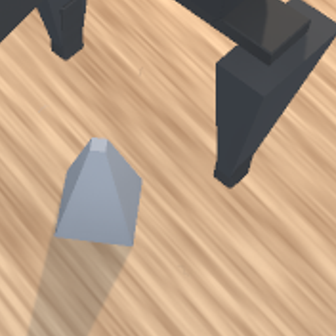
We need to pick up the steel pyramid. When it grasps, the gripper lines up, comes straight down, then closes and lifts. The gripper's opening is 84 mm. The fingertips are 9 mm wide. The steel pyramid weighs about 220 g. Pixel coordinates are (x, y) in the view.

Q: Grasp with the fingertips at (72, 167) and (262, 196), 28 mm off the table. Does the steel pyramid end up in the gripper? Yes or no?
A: Yes
